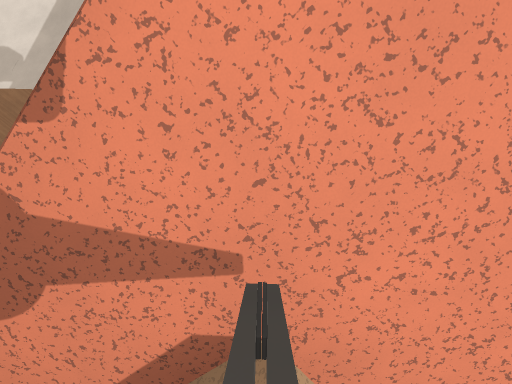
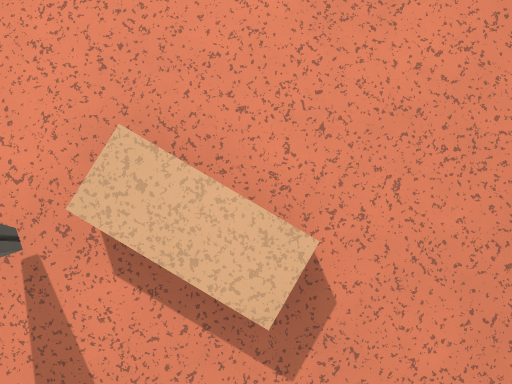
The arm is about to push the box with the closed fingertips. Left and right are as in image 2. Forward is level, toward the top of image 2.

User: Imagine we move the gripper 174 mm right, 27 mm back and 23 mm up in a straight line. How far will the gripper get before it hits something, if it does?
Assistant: About 63 mm
